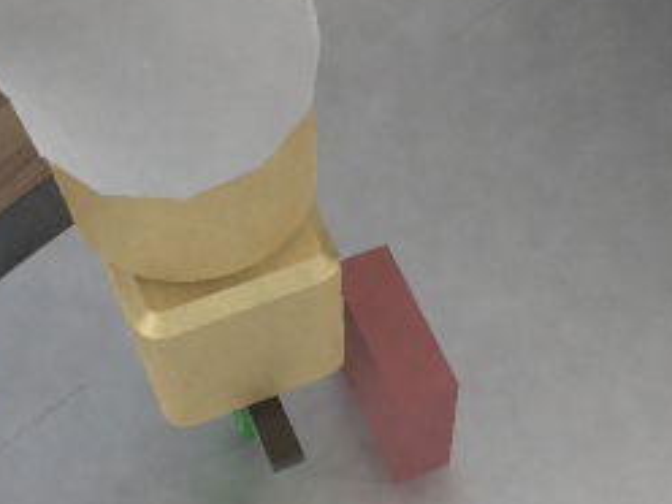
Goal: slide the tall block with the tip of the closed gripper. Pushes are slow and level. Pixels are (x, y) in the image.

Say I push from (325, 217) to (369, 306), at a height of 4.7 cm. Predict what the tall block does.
It slides along with almost no turn.
